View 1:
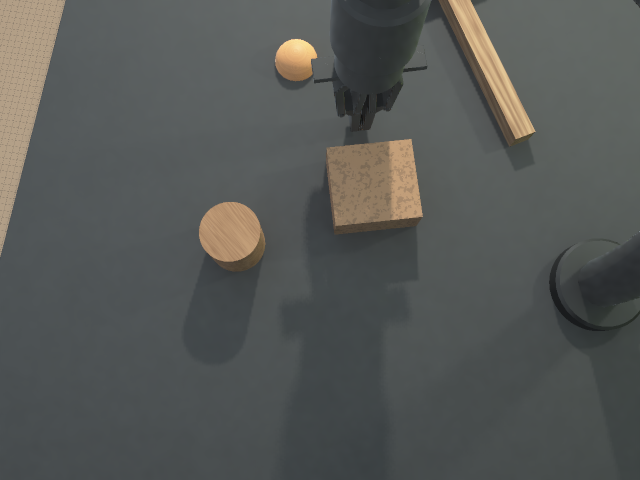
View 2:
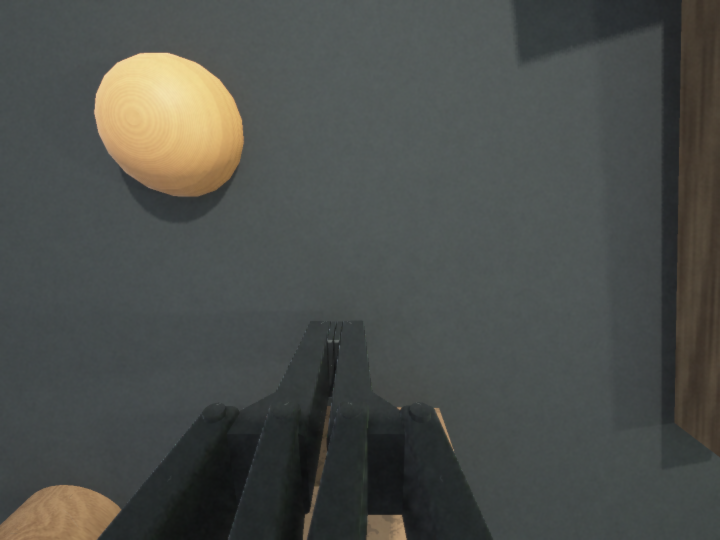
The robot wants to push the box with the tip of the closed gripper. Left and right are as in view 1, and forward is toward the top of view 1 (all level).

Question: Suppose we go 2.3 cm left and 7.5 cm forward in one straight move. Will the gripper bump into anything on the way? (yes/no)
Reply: no
